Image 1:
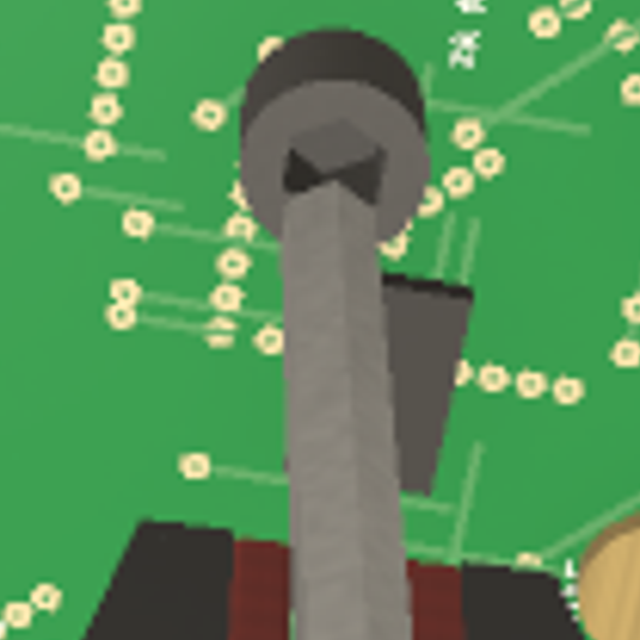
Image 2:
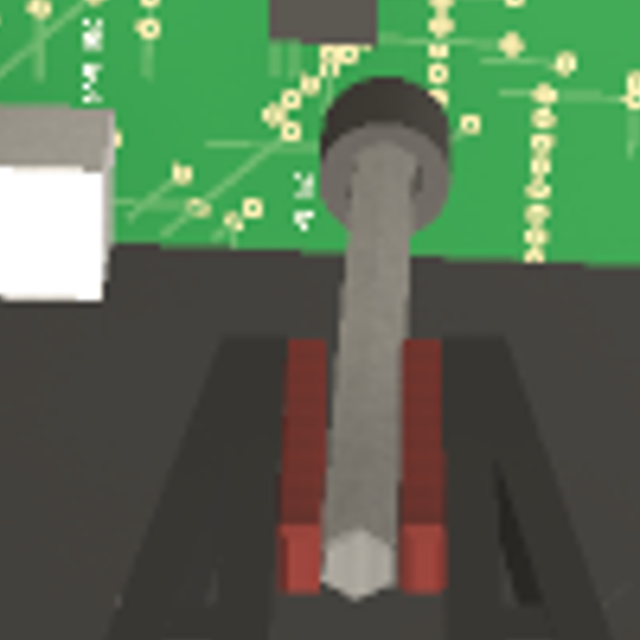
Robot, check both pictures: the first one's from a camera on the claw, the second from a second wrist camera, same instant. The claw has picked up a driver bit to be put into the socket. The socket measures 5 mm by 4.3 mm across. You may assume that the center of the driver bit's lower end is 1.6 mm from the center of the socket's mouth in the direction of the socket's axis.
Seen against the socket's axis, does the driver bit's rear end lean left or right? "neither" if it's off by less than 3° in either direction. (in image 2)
neither
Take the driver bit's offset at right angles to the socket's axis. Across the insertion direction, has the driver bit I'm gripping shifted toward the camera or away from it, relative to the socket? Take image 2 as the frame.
It has shifted toward the camera.
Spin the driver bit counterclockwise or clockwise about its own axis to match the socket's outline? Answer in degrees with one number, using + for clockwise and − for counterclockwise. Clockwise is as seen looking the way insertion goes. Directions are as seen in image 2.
0.1
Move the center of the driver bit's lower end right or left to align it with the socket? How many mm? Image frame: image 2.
0.0 mm
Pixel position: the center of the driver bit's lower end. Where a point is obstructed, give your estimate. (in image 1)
(327, 223)
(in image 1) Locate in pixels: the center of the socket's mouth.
(334, 169)
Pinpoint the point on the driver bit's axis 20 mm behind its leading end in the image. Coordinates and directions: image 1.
(340, 442)
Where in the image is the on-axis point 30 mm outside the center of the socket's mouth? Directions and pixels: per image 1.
(342, 501)
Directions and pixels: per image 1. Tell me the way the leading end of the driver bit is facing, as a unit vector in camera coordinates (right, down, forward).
[0.01, -0.35, 0.93]
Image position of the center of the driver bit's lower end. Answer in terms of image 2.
(384, 168)
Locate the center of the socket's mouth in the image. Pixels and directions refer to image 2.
(384, 182)
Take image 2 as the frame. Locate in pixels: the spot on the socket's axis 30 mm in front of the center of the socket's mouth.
(375, 460)
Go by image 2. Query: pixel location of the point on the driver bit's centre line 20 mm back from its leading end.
(372, 343)
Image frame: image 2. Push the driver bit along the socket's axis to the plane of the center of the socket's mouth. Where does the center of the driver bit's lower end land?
(385, 155)
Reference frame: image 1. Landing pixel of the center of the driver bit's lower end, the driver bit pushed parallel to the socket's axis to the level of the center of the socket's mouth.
(327, 209)
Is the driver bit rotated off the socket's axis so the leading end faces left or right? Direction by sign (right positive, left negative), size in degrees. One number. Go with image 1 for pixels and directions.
-1.0
